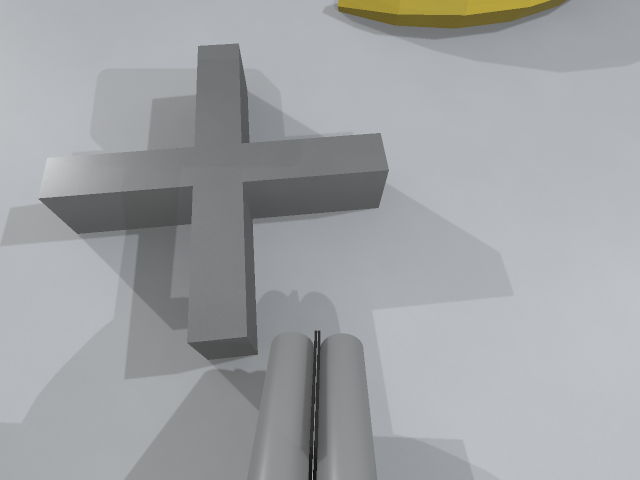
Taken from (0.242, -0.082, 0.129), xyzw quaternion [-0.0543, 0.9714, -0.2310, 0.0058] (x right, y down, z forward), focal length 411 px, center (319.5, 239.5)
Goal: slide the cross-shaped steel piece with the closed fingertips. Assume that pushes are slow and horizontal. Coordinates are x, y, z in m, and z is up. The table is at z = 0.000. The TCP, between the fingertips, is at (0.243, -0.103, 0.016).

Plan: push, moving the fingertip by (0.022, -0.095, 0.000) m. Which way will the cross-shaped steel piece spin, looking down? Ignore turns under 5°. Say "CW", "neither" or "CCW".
CCW

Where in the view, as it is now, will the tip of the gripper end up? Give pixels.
(286, 95)

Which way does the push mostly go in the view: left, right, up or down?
up

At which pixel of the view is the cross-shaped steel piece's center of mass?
(224, 184)

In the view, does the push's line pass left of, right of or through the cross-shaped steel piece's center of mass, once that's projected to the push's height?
Right of it

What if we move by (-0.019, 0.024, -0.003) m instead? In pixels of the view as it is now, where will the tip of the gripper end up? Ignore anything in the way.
(381, 467)
